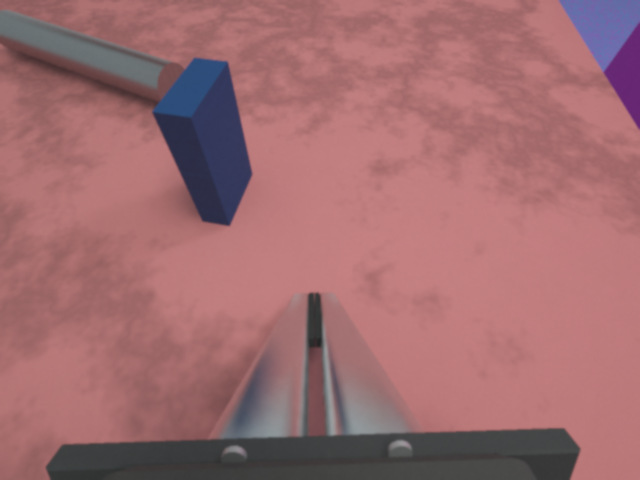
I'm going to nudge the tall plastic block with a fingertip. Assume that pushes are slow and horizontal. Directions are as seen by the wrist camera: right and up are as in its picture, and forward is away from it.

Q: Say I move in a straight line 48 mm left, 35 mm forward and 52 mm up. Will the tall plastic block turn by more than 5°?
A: Yes.

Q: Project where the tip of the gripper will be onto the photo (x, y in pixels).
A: [227, 191]
